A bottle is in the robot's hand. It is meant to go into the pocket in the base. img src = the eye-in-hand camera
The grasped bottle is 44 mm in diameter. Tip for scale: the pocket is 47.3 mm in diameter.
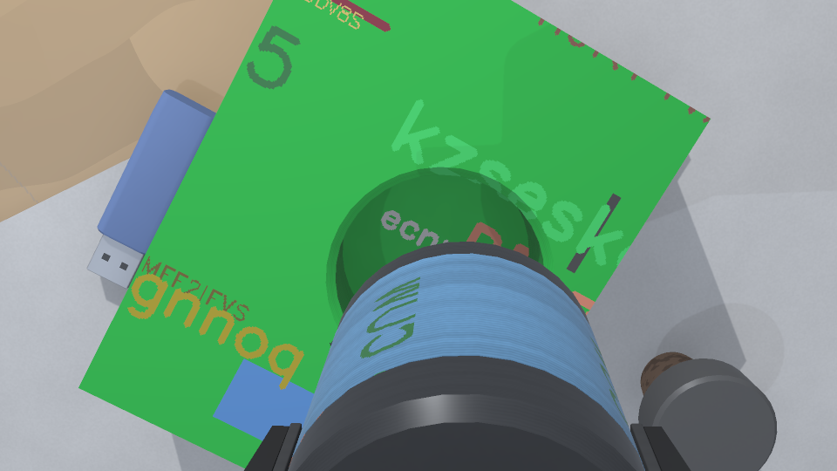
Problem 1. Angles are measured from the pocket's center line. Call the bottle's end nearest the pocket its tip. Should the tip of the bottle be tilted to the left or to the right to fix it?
The tip should be tilted to the left.
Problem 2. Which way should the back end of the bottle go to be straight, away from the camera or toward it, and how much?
Toward the camera, 4 degrees.
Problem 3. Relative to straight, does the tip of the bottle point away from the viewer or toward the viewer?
toward
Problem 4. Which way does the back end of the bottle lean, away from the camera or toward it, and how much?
Away from the camera, 4 degrees.
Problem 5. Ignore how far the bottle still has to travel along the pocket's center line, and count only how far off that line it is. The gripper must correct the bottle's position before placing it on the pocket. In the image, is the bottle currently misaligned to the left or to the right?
To the right
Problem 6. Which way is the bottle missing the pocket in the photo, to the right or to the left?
It's missing it to the right.
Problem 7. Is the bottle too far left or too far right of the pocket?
right
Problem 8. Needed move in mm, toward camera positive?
1.0 mm
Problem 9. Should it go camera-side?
Yes.
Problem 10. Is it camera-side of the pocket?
No.
